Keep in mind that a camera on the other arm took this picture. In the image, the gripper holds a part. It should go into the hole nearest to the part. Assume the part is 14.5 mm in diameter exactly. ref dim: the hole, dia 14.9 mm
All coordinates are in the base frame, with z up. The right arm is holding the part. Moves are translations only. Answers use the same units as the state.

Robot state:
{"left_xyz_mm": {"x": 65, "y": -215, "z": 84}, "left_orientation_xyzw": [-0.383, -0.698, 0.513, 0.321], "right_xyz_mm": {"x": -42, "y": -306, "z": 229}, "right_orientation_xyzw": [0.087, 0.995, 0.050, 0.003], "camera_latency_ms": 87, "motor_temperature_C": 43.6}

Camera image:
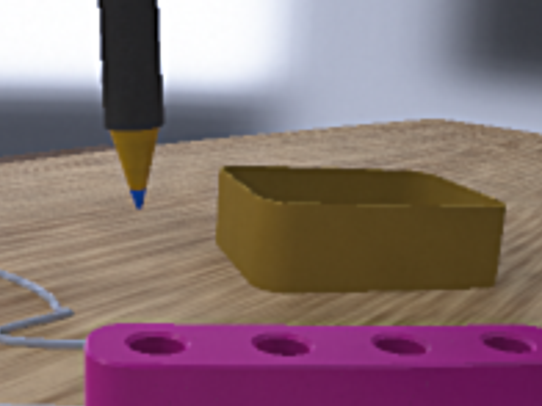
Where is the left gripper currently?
{"x": 65, "y": -215, "z": 84}
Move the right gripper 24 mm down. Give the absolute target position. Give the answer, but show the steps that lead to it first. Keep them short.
Now at {"x": -42, "y": -306, "z": 229}
Move by {"x": 0, "y": 0, "z": -24}
x: -42 + 0 = -42
y: -306 + 0 = -306
z: 229 - 24 = 205
Answer: {"x": -42, "y": -306, "z": 205}
